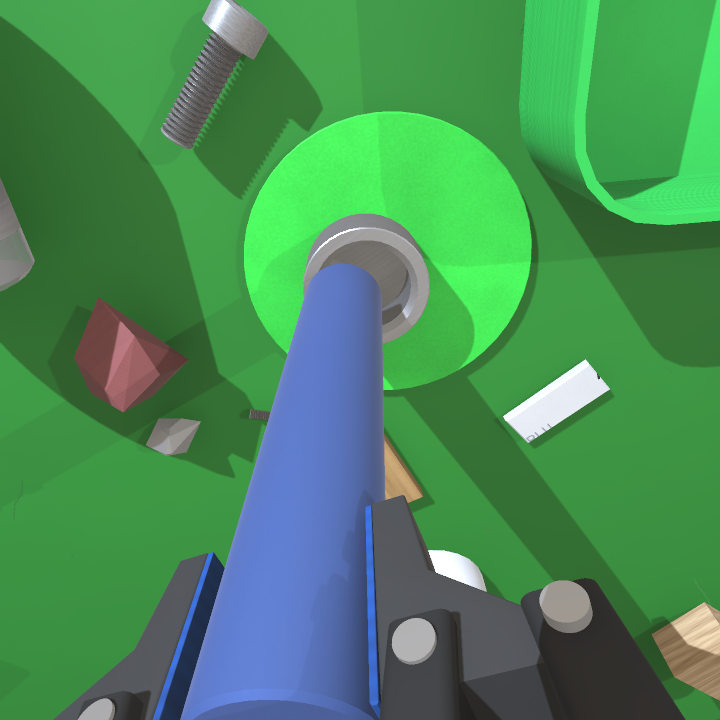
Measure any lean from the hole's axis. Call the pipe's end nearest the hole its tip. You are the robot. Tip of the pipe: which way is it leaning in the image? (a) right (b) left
a

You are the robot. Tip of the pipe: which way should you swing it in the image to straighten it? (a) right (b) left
b

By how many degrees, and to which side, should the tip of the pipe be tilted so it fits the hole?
3° to the left

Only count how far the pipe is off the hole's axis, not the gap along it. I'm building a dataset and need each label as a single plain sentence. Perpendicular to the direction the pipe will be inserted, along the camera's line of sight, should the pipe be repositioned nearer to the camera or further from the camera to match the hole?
It should be repositioned nearer to the camera.

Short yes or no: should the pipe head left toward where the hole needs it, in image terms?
No
